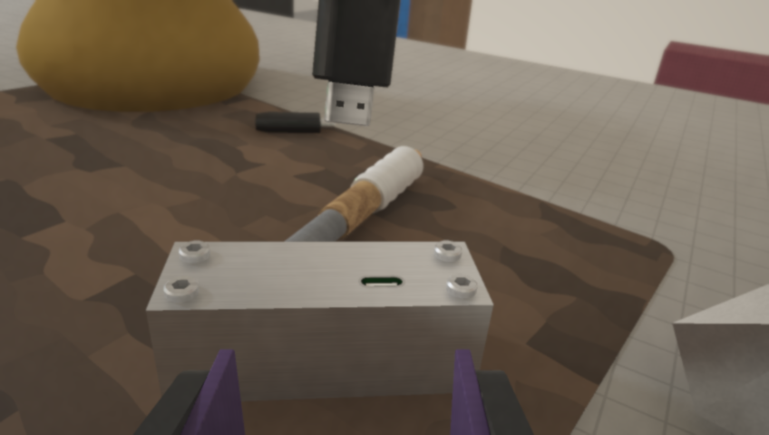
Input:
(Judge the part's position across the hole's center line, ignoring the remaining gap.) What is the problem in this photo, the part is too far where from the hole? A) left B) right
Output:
A
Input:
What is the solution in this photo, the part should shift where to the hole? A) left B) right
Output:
B
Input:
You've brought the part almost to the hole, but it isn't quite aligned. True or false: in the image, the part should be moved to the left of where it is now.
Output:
False
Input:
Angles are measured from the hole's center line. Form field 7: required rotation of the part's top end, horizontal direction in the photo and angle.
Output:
Left, 3°
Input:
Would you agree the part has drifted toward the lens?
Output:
Yes
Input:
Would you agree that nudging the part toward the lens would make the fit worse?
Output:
Yes
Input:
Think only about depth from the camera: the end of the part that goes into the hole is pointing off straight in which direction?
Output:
Toward the camera
